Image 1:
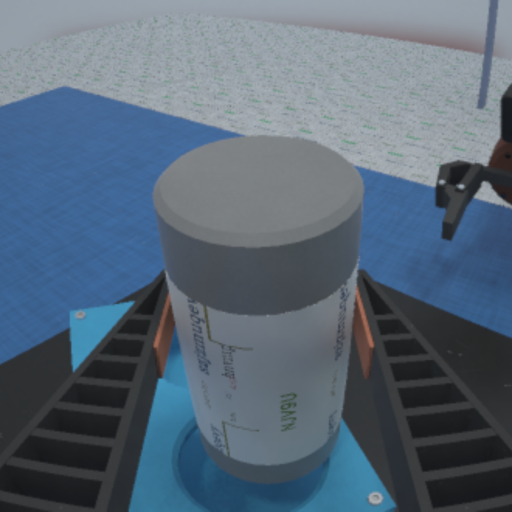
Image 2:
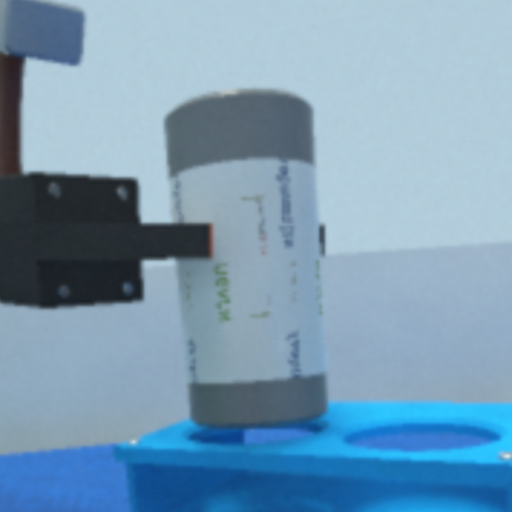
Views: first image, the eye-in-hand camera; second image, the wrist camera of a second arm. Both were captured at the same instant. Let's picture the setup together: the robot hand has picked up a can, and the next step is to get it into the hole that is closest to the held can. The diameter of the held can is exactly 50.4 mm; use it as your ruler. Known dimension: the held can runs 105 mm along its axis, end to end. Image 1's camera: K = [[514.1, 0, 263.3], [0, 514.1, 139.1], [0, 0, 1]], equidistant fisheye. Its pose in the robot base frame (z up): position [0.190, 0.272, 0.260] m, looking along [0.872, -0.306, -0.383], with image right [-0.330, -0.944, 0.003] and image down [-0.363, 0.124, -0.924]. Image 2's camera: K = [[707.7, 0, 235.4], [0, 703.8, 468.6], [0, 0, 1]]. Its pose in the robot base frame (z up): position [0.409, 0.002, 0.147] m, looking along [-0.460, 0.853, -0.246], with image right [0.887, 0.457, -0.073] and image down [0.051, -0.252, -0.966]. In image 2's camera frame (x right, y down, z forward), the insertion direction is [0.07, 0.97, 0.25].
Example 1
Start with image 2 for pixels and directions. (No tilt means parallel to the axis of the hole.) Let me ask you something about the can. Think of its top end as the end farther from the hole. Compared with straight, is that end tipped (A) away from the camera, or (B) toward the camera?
A
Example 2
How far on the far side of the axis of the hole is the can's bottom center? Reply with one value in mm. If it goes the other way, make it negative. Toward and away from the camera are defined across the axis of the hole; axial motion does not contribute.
-11.8
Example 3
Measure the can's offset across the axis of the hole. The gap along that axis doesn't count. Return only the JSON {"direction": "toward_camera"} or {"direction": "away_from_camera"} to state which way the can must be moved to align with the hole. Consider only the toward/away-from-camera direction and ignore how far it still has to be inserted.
{"direction": "away_from_camera"}
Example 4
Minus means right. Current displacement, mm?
-2.0 mm
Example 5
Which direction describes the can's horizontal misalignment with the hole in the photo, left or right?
Right
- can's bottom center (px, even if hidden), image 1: [269, 426]
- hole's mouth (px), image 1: [250, 456]
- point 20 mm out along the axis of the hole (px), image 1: [249, 425]
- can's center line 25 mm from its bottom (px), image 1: [267, 387]
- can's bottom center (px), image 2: [259, 419]
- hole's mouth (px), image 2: [254, 428]
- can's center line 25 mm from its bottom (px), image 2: [254, 350]
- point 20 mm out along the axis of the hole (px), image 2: [251, 376]
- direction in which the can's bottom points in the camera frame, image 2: [0.08, 0.98, 0.19]
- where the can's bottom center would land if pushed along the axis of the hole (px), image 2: [260, 433]
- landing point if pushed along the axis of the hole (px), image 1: [269, 434]
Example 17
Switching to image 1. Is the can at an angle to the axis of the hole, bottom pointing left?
no
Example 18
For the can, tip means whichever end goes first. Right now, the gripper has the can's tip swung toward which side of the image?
Right
